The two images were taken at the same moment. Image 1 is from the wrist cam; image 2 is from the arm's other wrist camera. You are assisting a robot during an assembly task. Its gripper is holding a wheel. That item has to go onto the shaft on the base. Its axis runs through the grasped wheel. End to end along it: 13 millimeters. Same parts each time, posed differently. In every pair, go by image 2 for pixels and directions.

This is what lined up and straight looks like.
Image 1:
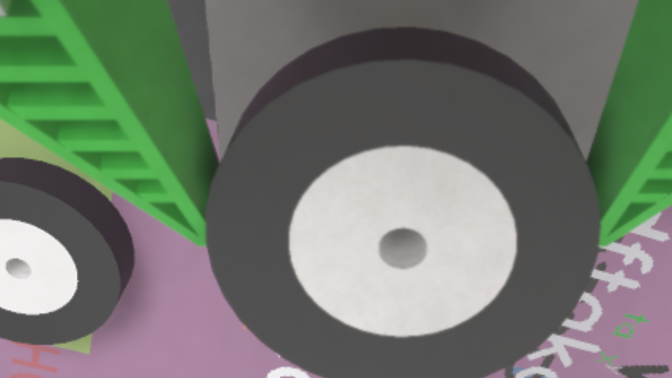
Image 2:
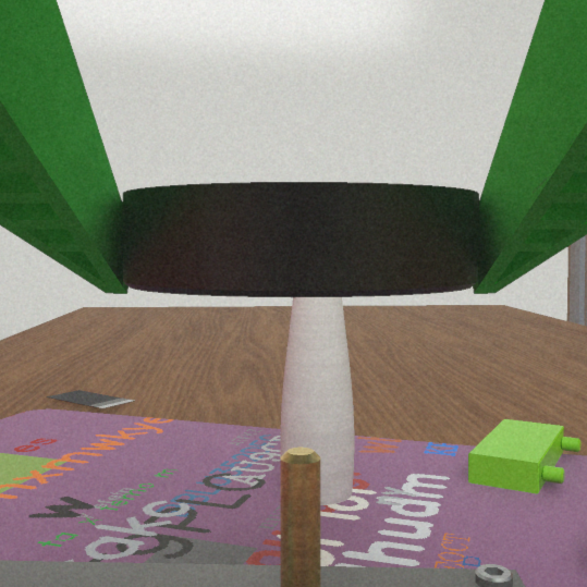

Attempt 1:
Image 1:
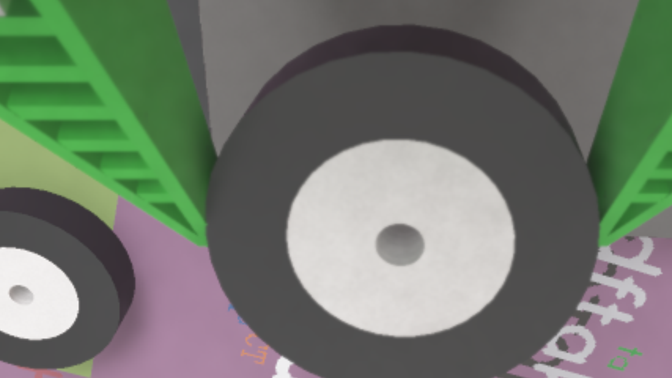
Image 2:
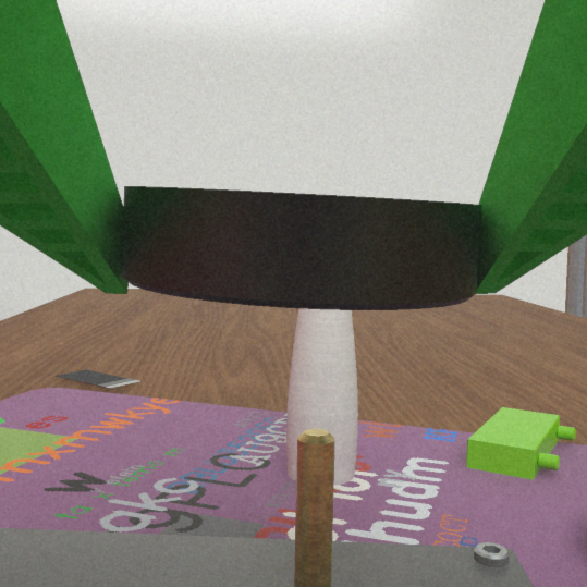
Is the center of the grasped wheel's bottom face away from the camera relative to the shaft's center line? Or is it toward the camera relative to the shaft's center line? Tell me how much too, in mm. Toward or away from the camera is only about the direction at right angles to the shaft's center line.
Toward, 7.2 mm
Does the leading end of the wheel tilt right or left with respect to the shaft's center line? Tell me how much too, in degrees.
Left, 1.7 deg
